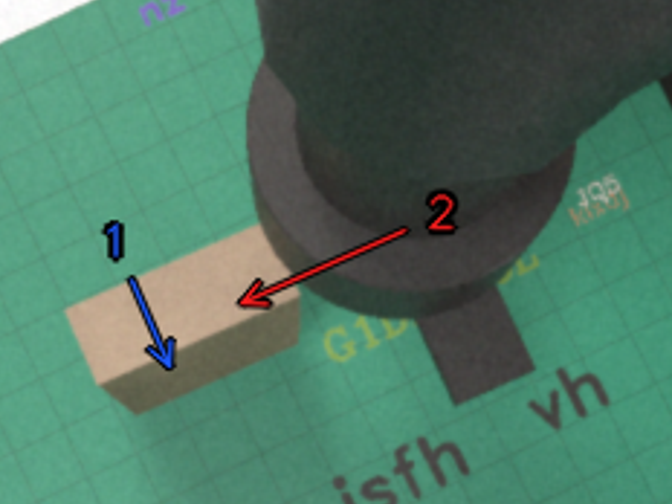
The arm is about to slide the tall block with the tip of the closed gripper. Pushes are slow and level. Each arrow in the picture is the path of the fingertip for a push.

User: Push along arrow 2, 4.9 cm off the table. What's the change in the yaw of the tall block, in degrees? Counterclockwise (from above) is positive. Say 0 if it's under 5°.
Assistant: 0
